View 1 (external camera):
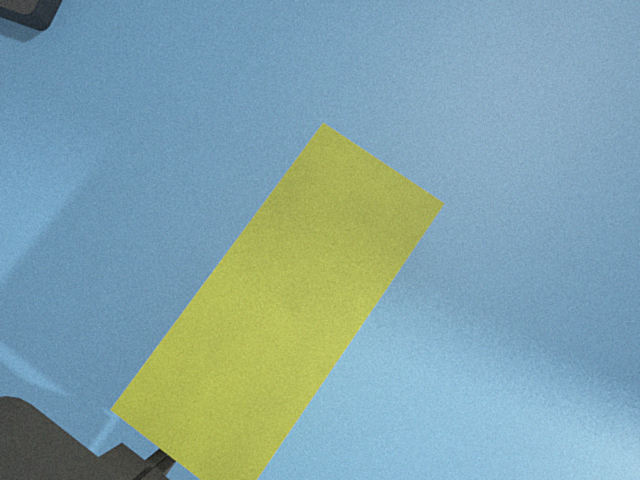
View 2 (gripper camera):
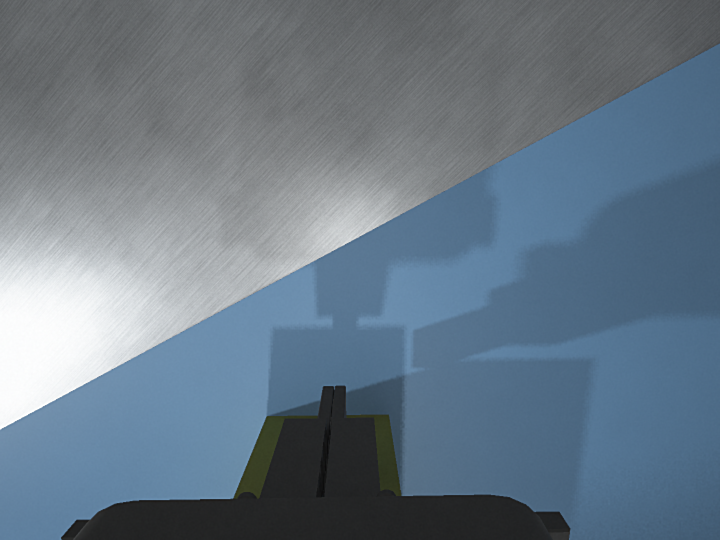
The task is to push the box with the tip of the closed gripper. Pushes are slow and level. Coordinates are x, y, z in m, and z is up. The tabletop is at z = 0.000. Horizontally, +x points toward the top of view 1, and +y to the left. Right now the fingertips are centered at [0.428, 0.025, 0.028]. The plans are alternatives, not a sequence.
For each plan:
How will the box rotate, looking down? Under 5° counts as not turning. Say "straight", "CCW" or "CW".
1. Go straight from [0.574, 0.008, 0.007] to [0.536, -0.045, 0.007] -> CW
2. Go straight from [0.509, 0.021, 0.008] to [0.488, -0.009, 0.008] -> CCW
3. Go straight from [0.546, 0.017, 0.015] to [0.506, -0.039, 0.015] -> straight
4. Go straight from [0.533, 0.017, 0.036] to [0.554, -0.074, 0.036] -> CW
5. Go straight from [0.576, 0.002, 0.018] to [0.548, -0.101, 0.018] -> CW
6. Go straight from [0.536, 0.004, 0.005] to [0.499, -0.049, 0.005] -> straight
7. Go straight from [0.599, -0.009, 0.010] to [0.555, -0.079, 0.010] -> CW
